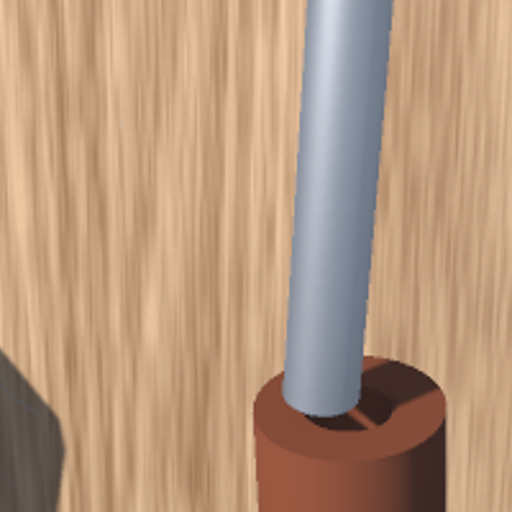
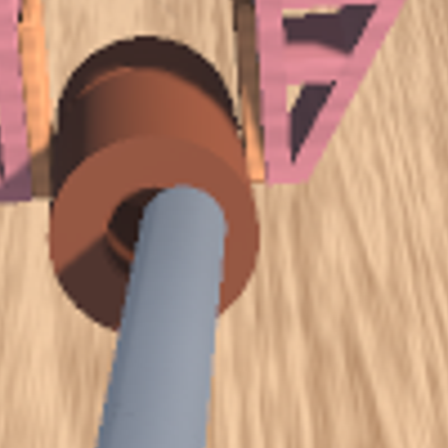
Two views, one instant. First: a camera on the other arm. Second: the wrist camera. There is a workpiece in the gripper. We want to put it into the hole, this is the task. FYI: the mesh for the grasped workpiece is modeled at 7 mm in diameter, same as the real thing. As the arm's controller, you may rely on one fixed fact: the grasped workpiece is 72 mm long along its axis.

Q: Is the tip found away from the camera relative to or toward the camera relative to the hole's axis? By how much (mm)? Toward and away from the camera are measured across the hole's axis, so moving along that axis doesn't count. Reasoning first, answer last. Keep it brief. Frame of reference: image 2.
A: Image 2: tip at (183, 225), hole at (154, 238)
Image 1: tip at (320, 397), hole at (349, 404)
Let g be the gap along the axis, d the offset away from image 2's camera, and s the offset to the right in image 2
s ≈ 2.6 mm
In image 2 it looks -0.9 mm out along the axis: 0.36 g + 0.93 d - 0.02 s = -0.9
In image 1 it looks 0.7 mm out along the axis: 0.85 g + 0.53 d = 0.7
Solving: g = 1.8 mm, d = -1.6 mm
=> 1.6 mm toward
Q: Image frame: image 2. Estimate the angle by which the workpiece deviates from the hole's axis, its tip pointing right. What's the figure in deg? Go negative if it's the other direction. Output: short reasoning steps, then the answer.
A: Tip at (183, 225)
30 mm back along its center line: (160, 383)
If it were straight, that would be at (201, 381)
The difference has a component of 41.6 px left
At about 14.5 px/mm, that's 41.6 / 14.5 = 2.9 mm
Its rear end leans asin(2.9 / 30) = 6° that way, so its tip points right
=> 6
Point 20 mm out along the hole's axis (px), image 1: (344, 204)
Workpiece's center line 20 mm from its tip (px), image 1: (335, 194)
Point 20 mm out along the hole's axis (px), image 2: (161, 335)
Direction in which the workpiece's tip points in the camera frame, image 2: [0.08, -0.14, 0.99]
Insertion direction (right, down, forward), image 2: [-0.01, -0.14, 0.99]
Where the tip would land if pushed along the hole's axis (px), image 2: (183, 217)
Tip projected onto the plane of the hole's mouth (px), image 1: (321, 414)
